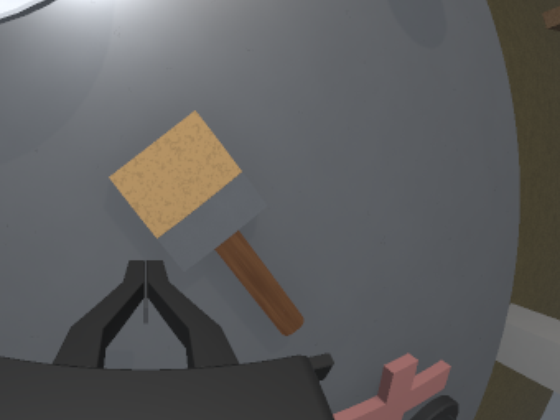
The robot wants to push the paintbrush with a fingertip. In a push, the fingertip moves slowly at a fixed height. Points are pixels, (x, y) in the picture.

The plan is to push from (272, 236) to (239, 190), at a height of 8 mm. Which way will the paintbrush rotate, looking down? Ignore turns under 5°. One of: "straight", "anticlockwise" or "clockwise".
anticlockwise
